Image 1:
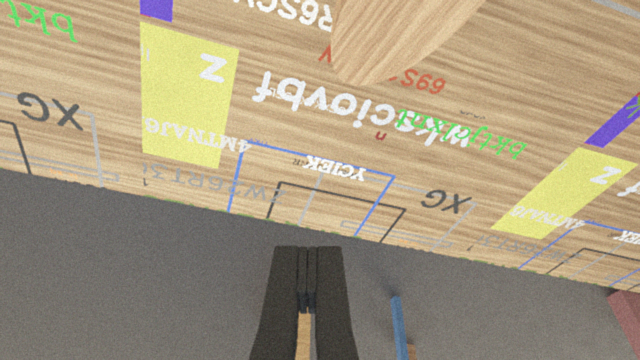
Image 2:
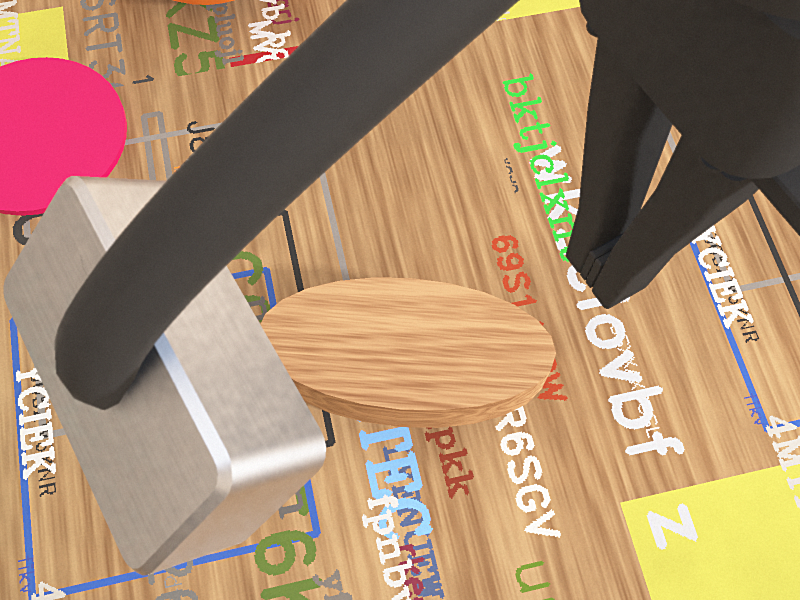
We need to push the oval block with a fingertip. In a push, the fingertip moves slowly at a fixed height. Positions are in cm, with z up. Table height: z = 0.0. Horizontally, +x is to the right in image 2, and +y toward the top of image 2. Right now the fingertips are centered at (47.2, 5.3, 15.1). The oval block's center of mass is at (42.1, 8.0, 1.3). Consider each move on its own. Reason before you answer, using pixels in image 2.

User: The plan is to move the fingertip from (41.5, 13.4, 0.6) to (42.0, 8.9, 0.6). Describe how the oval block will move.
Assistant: Center of mass: (405, 352)
Path: (391, 244) to (403, 338)
The line of the push goes through the center of mass.
That leaves almost no lever to turn it.
Answer: It slides along with almost no turn.

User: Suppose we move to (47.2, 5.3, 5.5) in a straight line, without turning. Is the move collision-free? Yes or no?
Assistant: Path of the gripper's tip: (606, 269) to (548, 383)
Height above the table: 15.1 cm to 5.5 cm
Nothing is in the way.
Answer: Yes

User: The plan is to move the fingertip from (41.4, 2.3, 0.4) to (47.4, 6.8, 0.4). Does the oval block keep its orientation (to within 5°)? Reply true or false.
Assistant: Center of mass: (405, 352)
Path: (387, 492) to (529, 386)
Looking along the push, its line passes 4.1 cm right of the center of mass.
Pushing on the right turns it counterclockwise.
Answer: false
